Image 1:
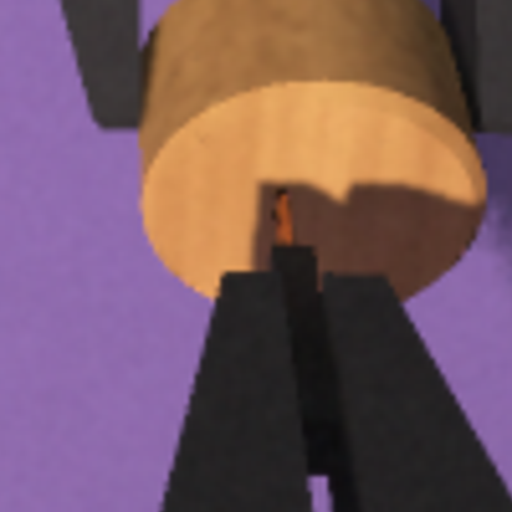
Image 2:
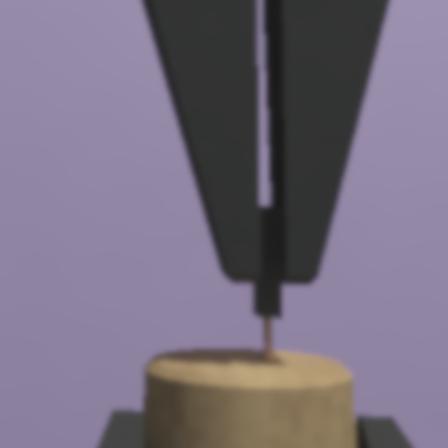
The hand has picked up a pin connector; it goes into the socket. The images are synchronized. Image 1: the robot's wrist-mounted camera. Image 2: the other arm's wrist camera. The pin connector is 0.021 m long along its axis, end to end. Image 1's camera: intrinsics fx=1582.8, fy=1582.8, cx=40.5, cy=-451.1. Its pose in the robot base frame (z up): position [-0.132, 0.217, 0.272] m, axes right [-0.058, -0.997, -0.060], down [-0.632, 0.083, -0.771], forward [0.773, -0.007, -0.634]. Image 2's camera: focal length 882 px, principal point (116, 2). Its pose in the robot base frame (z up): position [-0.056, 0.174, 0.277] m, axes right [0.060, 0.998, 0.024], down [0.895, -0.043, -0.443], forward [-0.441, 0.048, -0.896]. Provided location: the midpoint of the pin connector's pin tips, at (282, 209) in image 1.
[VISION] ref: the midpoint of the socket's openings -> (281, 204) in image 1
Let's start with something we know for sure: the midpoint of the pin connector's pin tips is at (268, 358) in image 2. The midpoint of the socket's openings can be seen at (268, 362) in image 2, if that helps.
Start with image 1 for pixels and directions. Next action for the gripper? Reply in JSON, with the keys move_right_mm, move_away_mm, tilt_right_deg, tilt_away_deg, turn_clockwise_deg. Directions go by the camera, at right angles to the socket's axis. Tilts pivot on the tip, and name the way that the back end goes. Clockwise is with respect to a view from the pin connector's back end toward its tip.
{"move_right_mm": 0.0, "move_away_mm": 0.0, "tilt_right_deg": 0, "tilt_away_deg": 0, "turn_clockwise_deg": 0}
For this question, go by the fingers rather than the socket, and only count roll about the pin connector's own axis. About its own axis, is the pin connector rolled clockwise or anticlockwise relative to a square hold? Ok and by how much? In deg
Hard to tell from this view: probably between 5° clockwise and 36° anticlockwise. A closer look or another angle would help.
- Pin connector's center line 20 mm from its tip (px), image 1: (311, 434)
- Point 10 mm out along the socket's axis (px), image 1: (295, 308)
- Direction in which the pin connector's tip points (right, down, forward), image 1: [0.03, -0.46, 0.89]
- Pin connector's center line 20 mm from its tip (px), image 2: (265, 215)
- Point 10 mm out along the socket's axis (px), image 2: (266, 289)
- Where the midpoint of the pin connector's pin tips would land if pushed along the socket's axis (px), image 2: (268, 362)
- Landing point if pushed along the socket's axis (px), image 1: (282, 204)
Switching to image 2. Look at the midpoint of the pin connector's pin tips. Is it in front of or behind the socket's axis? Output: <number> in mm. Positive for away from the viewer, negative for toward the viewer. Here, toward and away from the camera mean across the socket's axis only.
0
